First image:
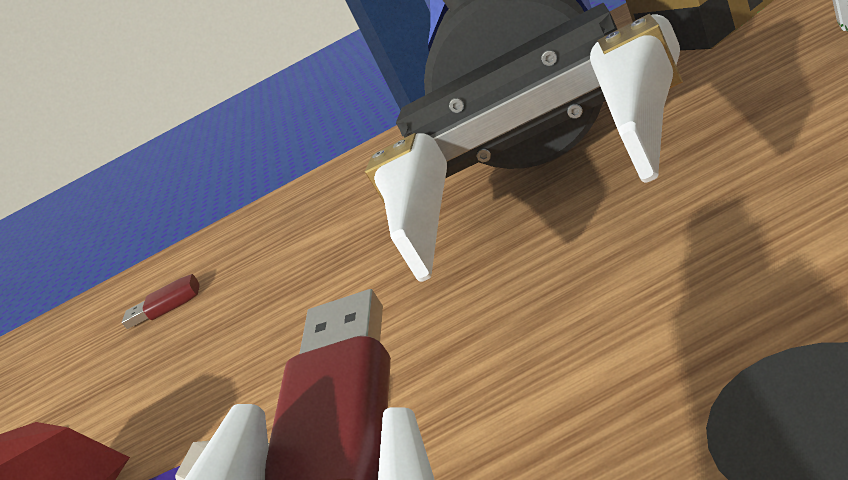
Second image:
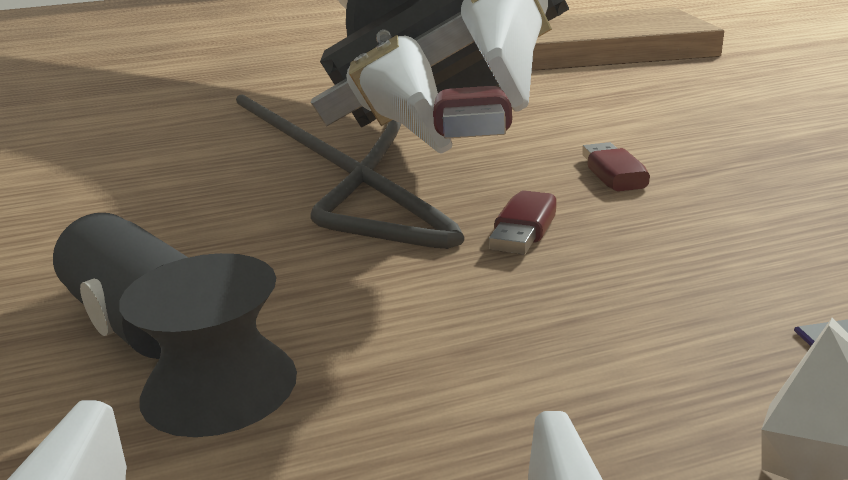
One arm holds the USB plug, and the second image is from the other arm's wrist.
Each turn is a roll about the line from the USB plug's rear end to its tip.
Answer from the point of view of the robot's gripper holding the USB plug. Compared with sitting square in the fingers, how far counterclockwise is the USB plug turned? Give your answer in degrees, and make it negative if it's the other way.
25

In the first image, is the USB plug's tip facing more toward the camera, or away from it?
Away

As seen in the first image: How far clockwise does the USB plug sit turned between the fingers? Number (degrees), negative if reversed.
-25

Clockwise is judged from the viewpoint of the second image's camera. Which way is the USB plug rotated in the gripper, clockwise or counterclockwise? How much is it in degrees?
Clockwise, 25 degrees
